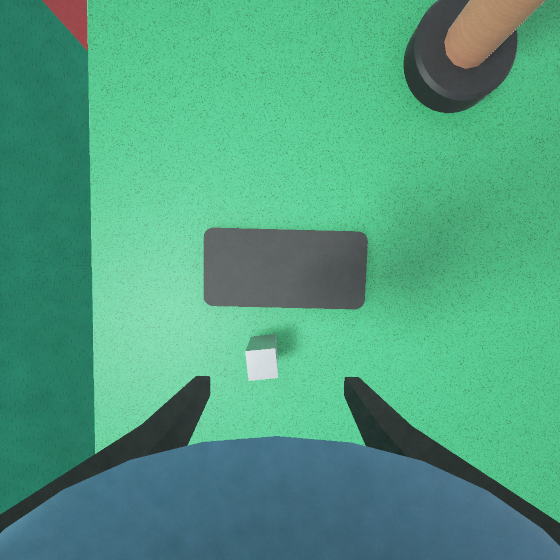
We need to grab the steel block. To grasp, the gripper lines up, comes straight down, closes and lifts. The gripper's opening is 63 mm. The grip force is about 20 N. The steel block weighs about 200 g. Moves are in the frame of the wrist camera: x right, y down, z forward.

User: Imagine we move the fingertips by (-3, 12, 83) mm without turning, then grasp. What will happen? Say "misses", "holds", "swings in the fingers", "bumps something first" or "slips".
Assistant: misses

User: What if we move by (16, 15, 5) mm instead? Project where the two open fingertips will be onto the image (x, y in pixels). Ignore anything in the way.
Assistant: (246, 411) and (374, 412)

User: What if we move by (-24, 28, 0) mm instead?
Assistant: (158, 444) and (292, 444)

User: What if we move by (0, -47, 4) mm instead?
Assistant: (212, 285) and (342, 286)

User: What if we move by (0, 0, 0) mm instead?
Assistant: (209, 385) and (343, 385)
